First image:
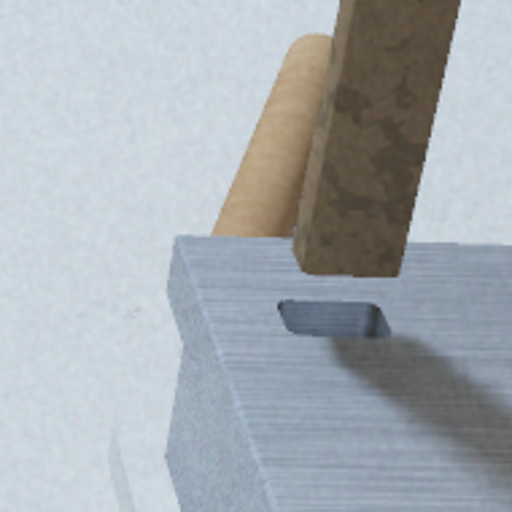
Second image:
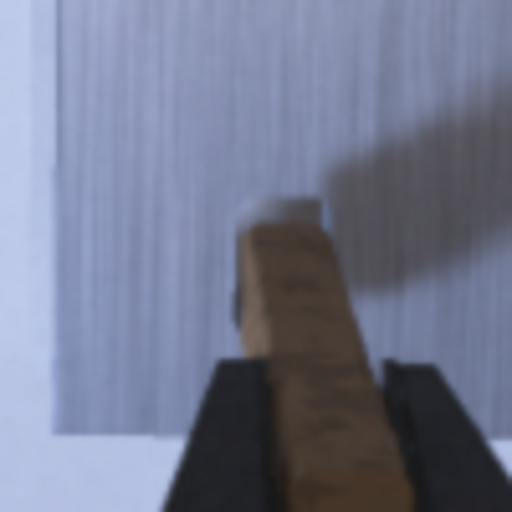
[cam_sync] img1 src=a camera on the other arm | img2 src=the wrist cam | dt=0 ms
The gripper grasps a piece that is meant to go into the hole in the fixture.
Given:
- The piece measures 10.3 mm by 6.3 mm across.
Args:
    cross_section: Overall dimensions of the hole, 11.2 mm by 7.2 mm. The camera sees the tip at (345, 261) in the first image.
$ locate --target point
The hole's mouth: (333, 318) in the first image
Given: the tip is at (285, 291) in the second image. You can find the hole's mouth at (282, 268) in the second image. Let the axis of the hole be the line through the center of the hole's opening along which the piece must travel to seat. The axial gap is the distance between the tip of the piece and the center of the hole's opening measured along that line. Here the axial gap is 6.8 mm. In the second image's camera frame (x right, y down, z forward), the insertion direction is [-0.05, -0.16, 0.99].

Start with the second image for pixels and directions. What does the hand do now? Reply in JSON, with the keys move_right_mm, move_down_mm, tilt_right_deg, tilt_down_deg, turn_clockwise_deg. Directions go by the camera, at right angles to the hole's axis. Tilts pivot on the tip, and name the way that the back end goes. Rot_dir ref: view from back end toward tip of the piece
{"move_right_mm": 0.1, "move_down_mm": 0.0, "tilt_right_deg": 0, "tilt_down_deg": 0, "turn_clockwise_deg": 0}
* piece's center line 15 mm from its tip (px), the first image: (372, 129)
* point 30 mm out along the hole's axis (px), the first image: (388, 54)
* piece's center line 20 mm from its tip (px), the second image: (303, 368)
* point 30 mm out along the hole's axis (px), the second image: (308, 383)
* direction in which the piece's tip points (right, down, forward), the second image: [-0.05, -0.16, 0.99]
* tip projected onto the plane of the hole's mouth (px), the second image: (280, 268)
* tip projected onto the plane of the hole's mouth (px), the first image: (333, 317)
